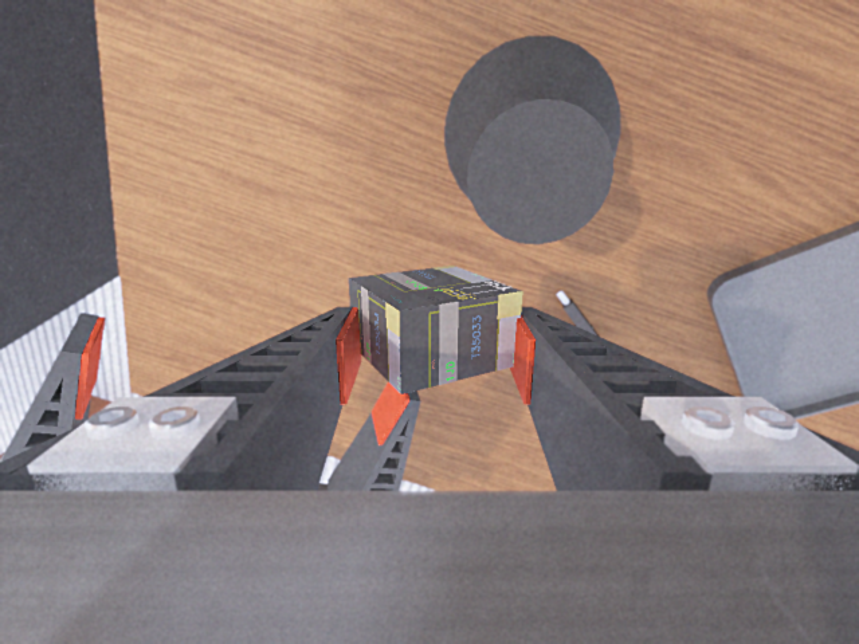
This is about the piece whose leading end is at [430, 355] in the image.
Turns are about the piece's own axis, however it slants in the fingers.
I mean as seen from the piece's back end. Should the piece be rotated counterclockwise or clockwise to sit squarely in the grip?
Clockwise
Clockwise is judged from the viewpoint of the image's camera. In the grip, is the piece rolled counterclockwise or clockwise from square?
Counterclockwise
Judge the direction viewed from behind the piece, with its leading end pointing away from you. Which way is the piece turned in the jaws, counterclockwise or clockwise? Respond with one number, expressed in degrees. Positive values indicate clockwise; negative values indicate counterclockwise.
-28
